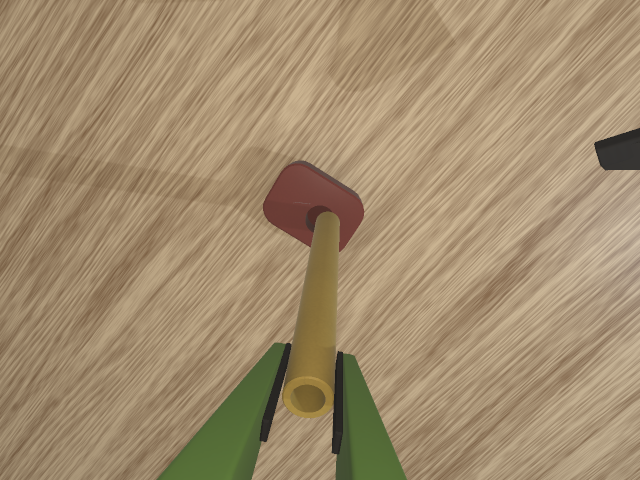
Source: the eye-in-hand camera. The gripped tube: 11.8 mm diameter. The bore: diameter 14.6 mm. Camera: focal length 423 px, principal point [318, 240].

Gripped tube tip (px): [327, 223]
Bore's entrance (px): [319, 220]
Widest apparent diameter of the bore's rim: 29 px
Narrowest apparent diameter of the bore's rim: 29 px
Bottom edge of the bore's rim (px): [319, 234]
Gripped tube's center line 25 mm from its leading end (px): [325, 241]
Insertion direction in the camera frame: [0.04, -0.26, 0.97]
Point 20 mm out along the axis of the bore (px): [318, 229]
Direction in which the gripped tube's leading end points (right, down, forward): [0.06, -0.36, 0.93]
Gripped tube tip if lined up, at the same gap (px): [319, 220]
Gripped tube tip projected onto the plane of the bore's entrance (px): [327, 222]
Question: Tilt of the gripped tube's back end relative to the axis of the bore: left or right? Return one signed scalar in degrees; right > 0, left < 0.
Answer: -1
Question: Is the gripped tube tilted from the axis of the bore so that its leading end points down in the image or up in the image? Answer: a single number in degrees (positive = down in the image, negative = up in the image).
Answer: -6
